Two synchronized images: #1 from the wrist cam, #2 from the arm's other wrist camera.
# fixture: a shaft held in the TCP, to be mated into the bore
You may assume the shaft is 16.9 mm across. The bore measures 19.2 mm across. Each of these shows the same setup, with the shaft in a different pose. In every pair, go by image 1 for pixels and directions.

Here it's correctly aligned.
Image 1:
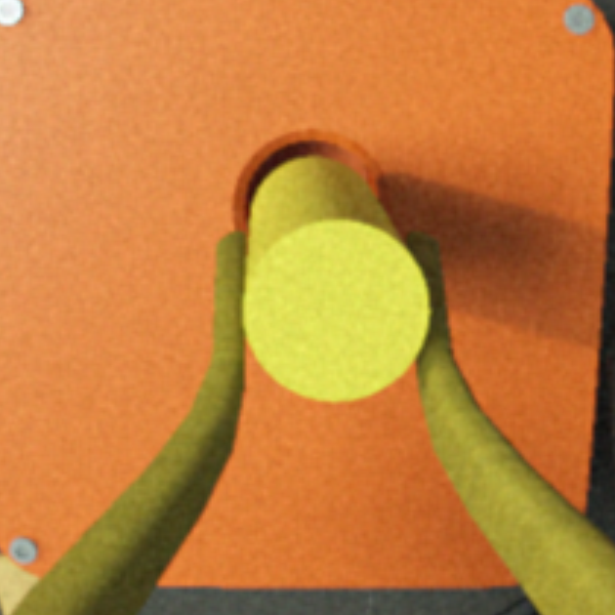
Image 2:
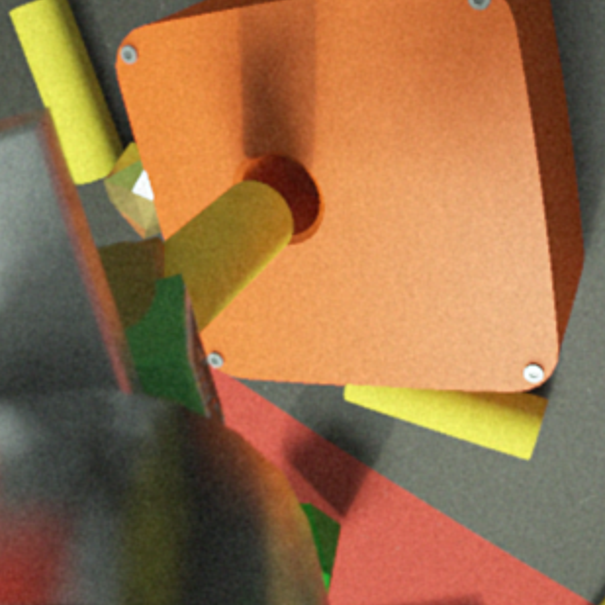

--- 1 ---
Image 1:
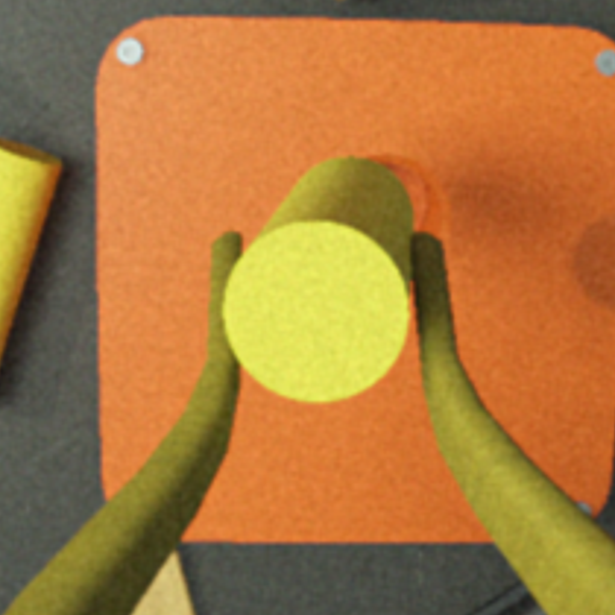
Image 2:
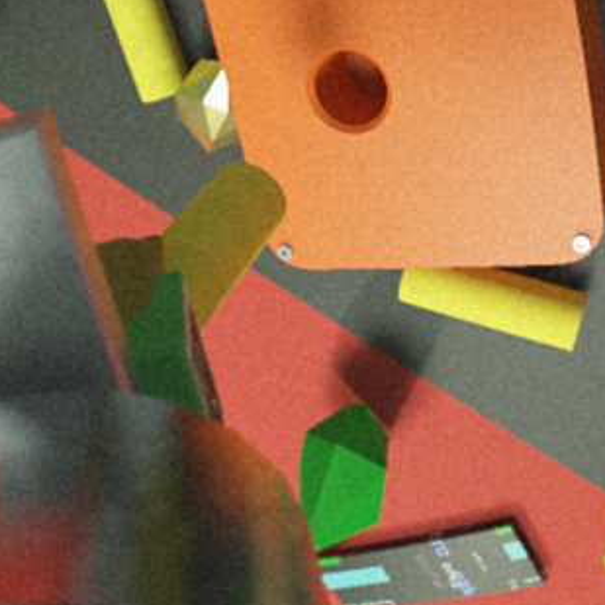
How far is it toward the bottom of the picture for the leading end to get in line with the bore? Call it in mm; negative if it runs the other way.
7.2
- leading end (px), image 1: (350, 219)
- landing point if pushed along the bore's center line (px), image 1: (333, 178)
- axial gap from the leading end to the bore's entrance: 44.0 mm

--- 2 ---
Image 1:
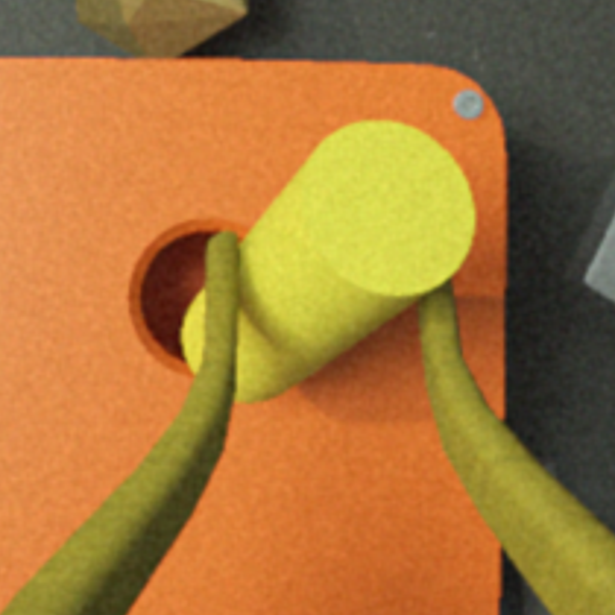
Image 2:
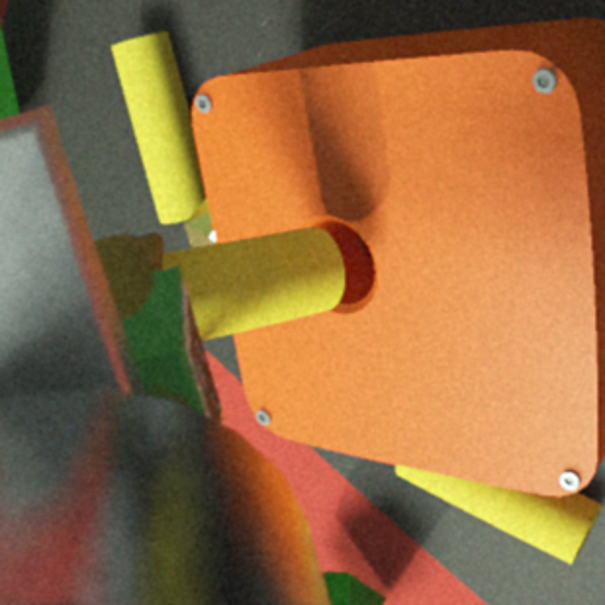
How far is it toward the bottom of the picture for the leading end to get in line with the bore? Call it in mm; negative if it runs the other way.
-5.0
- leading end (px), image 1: (247, 339)
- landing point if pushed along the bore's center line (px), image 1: (239, 334)
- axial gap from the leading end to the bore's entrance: 11.6 mm

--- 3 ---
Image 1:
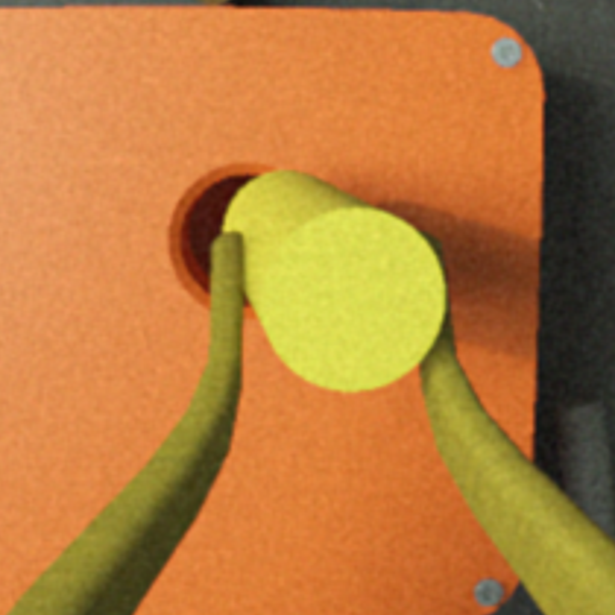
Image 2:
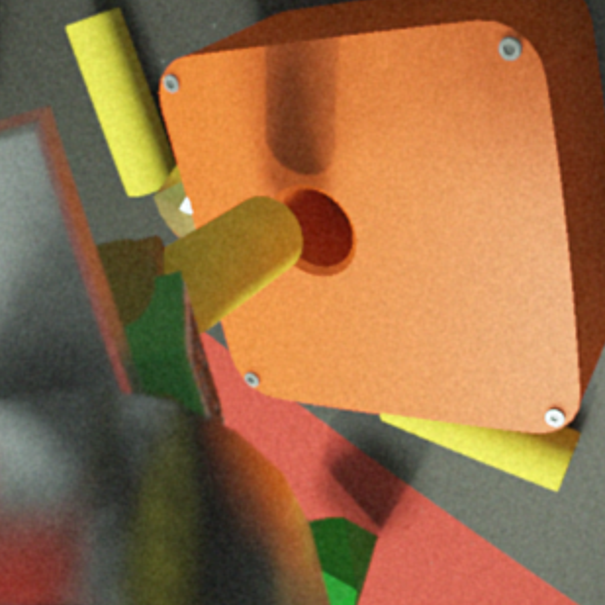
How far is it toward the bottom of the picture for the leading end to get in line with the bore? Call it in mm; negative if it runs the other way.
1.8
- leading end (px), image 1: (288, 233)
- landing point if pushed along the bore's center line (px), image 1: (286, 228)
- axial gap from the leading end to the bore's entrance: 13.3 mm
